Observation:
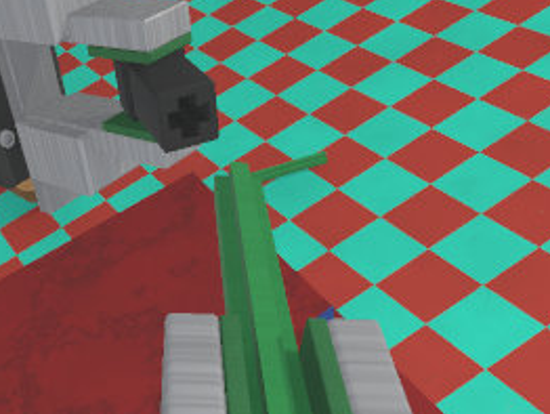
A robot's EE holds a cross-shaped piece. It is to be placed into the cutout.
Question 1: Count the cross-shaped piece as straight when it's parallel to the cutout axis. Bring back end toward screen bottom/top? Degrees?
Toward screen top, 3°

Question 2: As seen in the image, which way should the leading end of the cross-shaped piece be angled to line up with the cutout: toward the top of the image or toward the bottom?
bottom

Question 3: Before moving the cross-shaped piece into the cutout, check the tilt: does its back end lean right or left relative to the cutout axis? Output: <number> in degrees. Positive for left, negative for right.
17

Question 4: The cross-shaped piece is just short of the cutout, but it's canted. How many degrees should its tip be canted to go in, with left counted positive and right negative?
+17°

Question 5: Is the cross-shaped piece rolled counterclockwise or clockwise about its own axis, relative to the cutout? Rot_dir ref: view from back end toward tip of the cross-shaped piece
Clockwise

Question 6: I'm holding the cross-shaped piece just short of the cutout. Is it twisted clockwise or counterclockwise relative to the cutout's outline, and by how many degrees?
Clockwise, 10 degrees.

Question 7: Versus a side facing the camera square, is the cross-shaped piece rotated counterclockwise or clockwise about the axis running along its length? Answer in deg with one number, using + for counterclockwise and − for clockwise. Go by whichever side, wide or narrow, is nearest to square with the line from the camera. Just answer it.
-15

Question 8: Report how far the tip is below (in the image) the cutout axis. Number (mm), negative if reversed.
3.0

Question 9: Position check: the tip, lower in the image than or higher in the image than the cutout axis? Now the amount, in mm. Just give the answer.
Lower, 3.0 mm

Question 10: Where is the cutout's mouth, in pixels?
(189, 118)

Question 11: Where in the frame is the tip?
(236, 182)

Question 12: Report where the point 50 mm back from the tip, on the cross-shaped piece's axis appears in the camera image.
(265, 368)

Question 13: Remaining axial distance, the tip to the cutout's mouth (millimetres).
26.8 mm

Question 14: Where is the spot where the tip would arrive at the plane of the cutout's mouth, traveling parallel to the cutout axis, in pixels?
(190, 132)

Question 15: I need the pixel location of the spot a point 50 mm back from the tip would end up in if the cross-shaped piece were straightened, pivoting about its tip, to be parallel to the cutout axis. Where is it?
(381, 343)
